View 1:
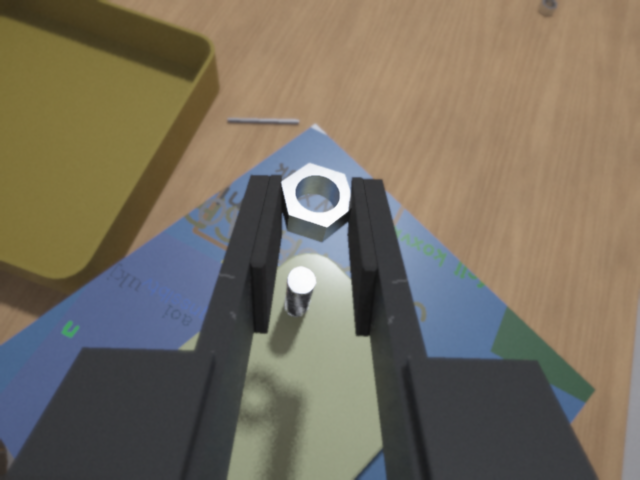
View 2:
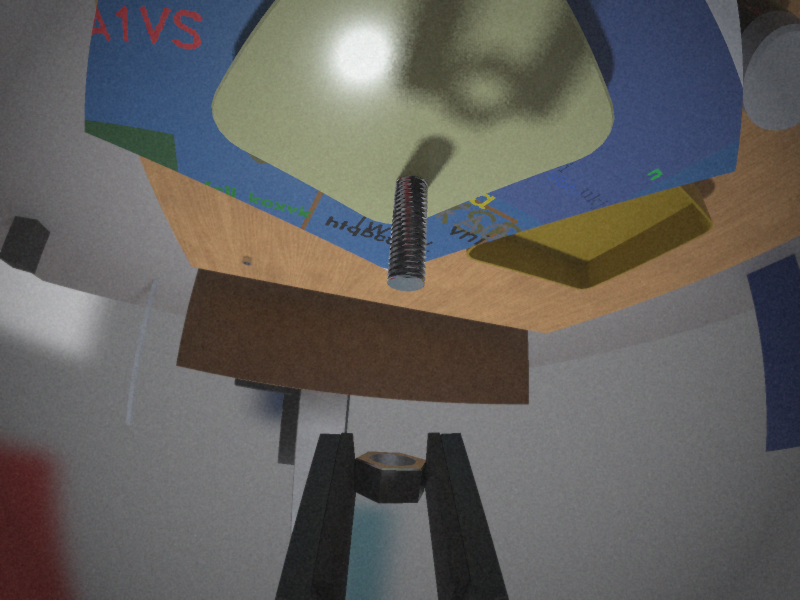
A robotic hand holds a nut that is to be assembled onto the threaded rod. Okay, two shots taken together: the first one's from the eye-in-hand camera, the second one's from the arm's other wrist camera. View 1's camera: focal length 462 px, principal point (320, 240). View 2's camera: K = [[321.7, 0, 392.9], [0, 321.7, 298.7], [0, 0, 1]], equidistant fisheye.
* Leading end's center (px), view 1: (313, 212)
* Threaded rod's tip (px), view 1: (301, 280)
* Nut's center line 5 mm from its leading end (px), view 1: (316, 198)
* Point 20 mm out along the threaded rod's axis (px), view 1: (307, 253)
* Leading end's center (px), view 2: (392, 459)
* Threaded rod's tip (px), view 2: (405, 284)
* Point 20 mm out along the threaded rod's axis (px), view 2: (399, 384)
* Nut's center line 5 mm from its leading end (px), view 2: (390, 483)
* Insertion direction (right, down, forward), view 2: [0.07, -0.94, 0.33]
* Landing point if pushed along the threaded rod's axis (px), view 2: (404, 290)
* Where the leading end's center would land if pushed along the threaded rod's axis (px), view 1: (302, 268)
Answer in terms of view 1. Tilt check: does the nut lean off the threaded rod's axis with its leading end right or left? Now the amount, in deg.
Left, 1°
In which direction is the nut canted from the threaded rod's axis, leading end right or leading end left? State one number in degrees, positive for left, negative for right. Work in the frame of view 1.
1
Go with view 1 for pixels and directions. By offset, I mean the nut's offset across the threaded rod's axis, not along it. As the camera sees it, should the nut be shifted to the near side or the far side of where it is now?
the near side
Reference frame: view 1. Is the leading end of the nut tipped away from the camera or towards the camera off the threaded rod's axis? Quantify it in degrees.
Towards, 5°
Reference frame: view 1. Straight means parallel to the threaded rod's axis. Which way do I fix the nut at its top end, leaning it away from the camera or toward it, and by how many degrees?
Toward the camera, 5°
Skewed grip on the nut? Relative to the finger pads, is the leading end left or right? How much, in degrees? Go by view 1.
Left, 6°
